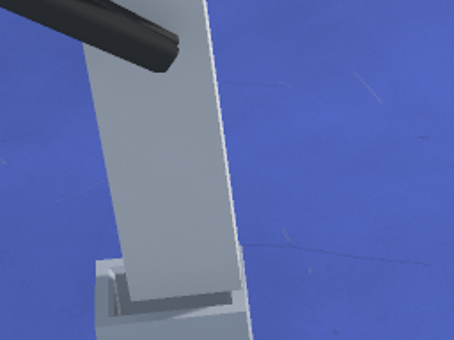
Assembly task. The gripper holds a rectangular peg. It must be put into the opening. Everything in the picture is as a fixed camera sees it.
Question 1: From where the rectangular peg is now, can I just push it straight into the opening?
Not yet. Swing the rectangular peg's top 9.4 degrees away from the camera, pivoting on its bottom. Shift the rectangular peg 3.3 mm left. Then push it straight in.
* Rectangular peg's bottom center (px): [185, 270]
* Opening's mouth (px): [169, 285]
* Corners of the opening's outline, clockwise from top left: [113, 269], [224, 258], [226, 301], [113, 313]
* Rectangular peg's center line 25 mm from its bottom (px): [170, 176]
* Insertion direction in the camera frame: [0.06, 0.81, 0.58]
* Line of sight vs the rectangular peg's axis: 43.2 degrees
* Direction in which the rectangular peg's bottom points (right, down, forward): [0.05, 0.71, 0.71]
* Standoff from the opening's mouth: 3.1 mm
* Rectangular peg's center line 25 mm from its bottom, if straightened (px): [169, 161]
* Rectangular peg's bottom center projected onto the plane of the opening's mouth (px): [186, 283]
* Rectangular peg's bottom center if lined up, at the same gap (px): [167, 272]
